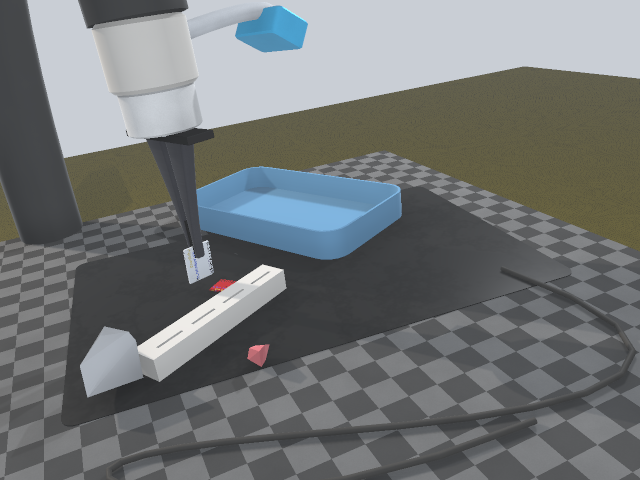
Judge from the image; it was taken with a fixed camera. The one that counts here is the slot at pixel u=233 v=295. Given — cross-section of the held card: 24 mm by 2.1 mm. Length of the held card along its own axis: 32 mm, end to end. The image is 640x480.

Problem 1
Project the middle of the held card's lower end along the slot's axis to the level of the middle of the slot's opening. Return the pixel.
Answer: (203, 284)

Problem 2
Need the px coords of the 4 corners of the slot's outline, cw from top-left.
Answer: (222, 302), (242, 288), (244, 289), (224, 303)

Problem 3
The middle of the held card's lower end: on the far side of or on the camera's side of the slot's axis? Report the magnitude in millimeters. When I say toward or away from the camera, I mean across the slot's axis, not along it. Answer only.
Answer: 32.1 mm to the far side

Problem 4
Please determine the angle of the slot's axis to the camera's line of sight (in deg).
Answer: 61

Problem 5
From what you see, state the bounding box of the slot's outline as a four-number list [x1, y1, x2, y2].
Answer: [222, 288, 244, 303]

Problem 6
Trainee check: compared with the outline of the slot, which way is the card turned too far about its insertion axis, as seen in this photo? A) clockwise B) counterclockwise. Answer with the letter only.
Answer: A

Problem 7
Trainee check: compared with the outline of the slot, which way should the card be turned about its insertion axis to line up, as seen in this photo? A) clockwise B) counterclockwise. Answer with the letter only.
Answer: B

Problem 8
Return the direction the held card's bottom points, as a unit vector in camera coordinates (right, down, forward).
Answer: [0.07, 0.90, 0.44]

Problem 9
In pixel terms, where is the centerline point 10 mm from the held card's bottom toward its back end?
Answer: (200, 268)

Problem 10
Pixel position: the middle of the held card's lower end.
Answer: (201, 278)

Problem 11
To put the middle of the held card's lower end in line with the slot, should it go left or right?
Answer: right

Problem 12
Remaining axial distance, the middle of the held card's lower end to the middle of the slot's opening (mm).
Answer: 6.1 mm
